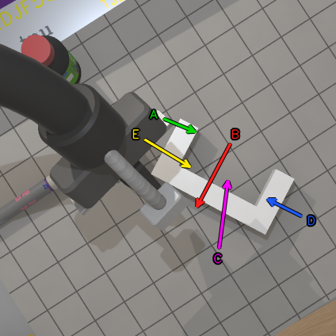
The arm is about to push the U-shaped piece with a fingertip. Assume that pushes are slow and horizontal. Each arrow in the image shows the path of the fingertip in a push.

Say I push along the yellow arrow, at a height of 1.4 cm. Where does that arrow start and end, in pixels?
From (145, 139) to (189, 166)

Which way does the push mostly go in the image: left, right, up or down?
right

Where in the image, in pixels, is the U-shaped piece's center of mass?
(218, 184)

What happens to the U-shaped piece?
It slides along with almost no turn.
